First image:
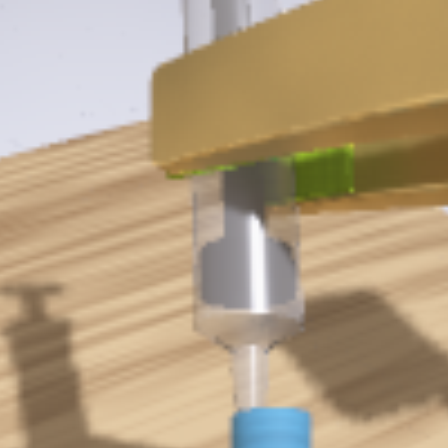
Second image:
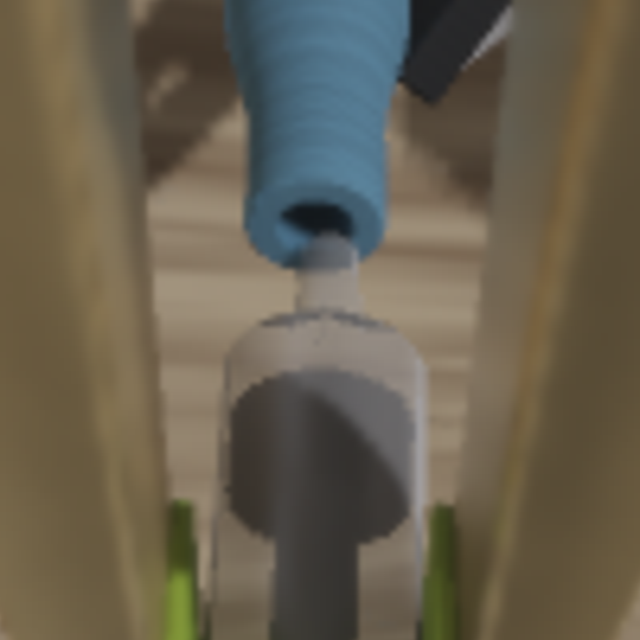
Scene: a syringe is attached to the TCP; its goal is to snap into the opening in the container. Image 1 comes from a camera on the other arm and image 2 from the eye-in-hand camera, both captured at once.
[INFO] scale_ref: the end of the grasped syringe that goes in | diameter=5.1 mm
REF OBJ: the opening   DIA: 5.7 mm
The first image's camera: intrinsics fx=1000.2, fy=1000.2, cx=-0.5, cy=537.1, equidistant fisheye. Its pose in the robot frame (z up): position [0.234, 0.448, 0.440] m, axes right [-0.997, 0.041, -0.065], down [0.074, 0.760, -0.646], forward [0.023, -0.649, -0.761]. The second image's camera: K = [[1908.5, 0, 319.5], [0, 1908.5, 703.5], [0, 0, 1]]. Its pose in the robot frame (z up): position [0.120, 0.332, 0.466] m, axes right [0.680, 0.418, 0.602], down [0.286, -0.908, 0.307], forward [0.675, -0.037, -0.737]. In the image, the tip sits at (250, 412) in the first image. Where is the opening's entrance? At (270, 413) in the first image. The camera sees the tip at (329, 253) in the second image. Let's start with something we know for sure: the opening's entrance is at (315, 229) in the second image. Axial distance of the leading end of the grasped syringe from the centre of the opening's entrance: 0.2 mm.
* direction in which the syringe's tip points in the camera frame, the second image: [0.04, -0.88, 0.48]
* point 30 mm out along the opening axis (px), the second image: (311, 585)
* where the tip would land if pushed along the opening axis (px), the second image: (329, 251)
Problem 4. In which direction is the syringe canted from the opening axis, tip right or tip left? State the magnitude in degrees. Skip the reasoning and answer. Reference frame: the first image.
left, 1°
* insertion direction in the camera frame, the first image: [0.00, 1.00, -0.04]
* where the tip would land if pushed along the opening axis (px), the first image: (250, 414)
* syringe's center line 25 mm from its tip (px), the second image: (317, 542)
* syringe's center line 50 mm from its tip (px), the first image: (235, 65)
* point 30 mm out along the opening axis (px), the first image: (259, 191)
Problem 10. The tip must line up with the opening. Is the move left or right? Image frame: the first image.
right
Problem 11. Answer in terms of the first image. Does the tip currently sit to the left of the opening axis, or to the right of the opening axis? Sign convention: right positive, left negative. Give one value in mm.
-2.6
